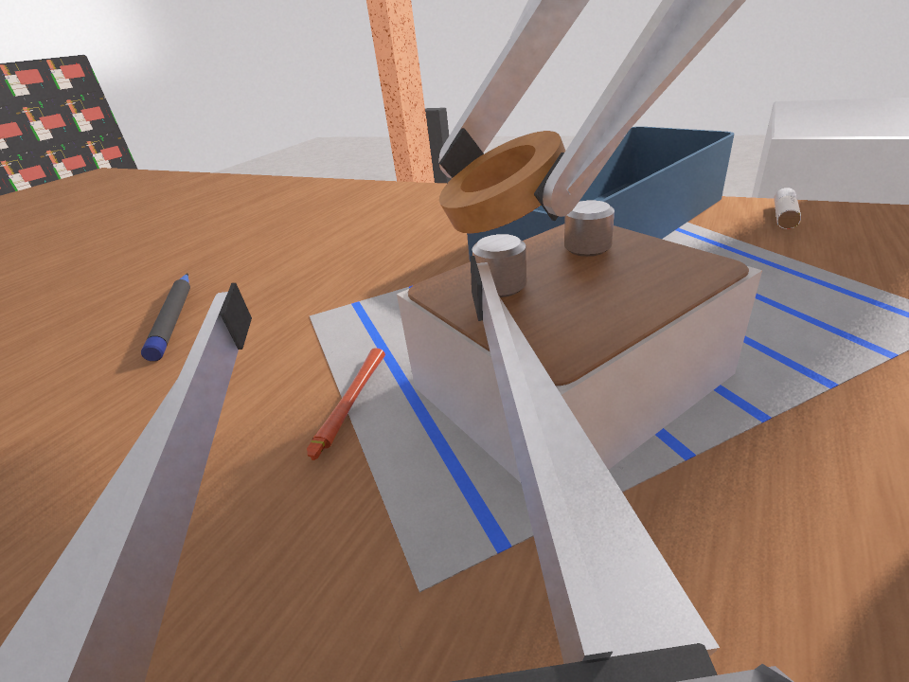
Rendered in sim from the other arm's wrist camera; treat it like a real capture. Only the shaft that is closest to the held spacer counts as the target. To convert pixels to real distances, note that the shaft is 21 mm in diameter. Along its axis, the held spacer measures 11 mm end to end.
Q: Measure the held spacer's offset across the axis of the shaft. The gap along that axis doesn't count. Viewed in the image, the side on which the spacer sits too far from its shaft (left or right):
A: Right
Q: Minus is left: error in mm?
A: 5.2 mm
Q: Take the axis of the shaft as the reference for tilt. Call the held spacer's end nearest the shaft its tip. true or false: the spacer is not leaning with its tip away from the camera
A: false
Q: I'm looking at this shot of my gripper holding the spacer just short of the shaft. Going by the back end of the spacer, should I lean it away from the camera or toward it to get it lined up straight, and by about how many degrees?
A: Away from the camera, 5°
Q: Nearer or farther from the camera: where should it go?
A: nearer
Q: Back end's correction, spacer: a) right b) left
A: a
